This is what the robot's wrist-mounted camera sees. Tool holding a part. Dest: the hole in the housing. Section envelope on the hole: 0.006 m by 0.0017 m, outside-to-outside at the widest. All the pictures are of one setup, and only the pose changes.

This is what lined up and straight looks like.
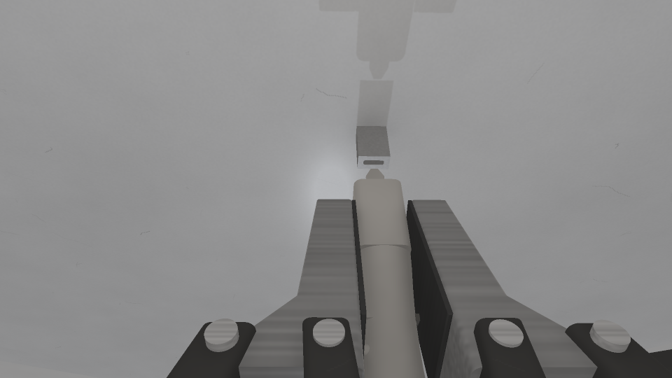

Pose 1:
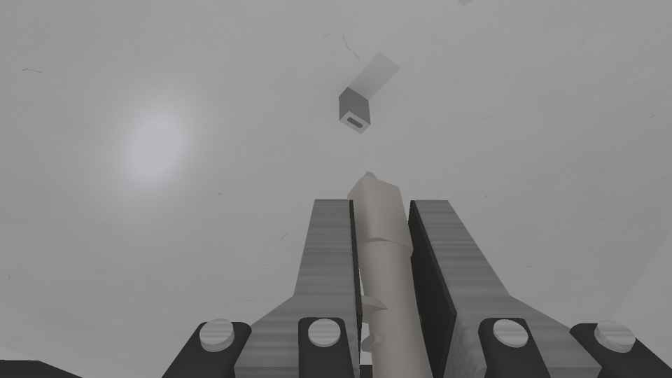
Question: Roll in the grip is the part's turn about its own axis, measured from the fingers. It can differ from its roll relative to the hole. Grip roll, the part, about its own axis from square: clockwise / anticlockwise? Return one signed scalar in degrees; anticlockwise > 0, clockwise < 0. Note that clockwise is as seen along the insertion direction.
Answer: -27

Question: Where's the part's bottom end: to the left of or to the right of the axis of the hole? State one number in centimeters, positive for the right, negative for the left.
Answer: 0.37

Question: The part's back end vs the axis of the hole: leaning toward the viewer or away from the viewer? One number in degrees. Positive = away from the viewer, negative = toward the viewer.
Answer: -4

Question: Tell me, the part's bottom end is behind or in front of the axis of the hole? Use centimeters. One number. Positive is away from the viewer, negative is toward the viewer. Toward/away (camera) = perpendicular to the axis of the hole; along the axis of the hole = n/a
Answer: 0.13
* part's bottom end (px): [370, 172]
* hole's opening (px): [355, 122]

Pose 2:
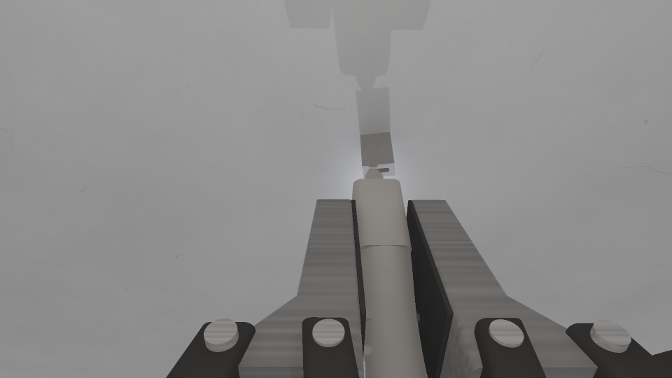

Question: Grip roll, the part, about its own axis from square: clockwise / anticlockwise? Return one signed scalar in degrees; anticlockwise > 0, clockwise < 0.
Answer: 0

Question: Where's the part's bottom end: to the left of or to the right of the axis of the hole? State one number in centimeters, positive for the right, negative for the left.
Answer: -0.16

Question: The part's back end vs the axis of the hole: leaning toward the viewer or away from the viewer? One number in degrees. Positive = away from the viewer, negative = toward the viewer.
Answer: 1

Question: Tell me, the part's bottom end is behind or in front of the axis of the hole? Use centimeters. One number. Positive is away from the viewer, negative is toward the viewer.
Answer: -0.15
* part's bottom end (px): [373, 168]
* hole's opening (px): [378, 170]

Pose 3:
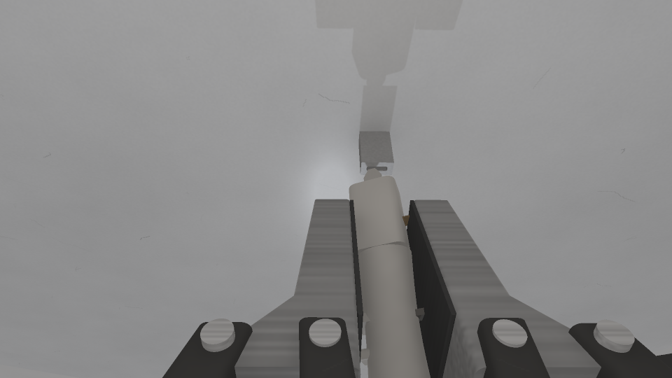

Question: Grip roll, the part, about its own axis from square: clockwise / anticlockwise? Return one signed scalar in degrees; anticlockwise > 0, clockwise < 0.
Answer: 20

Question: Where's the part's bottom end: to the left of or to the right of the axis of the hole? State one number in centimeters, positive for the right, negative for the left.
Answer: -0.16

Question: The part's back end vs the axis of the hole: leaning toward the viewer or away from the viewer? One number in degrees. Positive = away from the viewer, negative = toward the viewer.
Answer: 0

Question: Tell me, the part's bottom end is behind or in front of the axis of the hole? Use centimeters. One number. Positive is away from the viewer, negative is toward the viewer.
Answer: -0.03
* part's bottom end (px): [371, 169]
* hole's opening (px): [376, 168]

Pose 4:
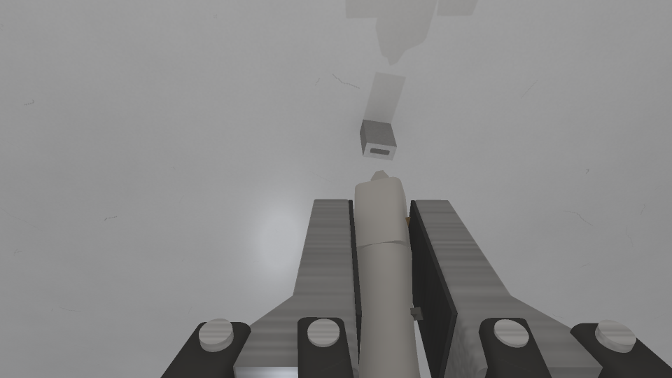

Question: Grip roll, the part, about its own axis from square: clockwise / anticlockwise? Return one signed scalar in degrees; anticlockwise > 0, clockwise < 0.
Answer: 19

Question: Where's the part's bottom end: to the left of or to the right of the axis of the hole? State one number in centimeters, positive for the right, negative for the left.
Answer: -0.13

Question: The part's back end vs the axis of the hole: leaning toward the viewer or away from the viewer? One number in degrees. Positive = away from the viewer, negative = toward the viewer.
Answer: 5

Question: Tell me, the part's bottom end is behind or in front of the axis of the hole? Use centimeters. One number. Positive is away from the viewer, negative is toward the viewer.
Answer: 0.20
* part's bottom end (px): [379, 171]
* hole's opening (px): [379, 151]

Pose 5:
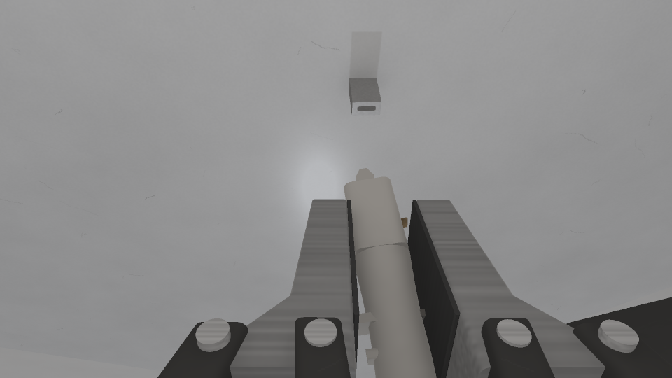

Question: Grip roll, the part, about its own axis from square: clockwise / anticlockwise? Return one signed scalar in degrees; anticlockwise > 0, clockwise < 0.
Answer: 7

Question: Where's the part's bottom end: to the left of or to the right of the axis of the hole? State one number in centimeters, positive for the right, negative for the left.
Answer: -0.39

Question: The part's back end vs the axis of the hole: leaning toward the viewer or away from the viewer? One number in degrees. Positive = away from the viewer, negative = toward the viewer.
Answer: 1

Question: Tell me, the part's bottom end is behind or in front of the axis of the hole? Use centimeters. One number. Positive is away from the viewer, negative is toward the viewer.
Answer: 0.34
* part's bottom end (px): [363, 168]
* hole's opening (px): [366, 108]

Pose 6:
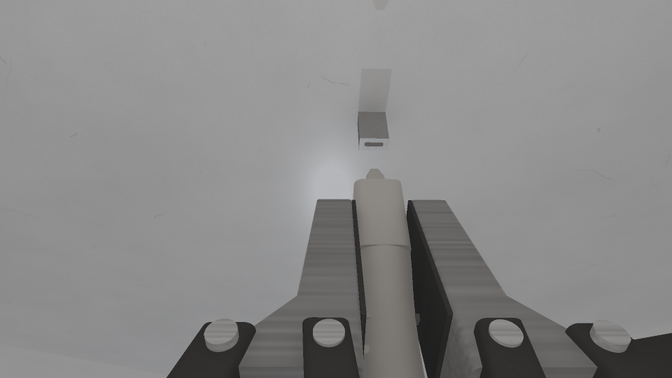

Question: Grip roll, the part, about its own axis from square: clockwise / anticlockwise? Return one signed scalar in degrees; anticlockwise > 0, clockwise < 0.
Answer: 0

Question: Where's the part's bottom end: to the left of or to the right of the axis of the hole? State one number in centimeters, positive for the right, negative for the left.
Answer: -0.05

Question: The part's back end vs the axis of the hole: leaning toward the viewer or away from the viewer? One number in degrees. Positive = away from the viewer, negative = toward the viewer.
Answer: 0

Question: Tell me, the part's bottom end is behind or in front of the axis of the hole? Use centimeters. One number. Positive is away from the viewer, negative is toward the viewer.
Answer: -0.34
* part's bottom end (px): [374, 169]
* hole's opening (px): [373, 144]

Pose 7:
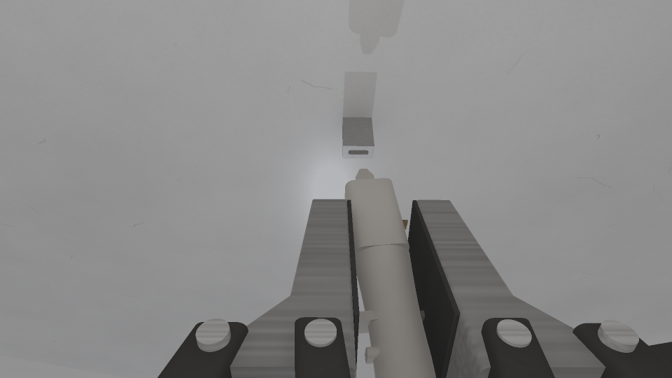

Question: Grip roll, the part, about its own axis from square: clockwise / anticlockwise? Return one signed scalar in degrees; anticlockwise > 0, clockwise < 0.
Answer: 0

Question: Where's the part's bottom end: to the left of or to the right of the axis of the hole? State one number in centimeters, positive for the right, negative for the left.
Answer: 0.11

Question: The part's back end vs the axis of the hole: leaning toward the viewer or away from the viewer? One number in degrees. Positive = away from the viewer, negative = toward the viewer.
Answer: 1

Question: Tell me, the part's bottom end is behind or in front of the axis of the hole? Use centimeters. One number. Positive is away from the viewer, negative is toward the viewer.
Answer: 0.02
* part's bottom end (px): [363, 169]
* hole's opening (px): [358, 152]
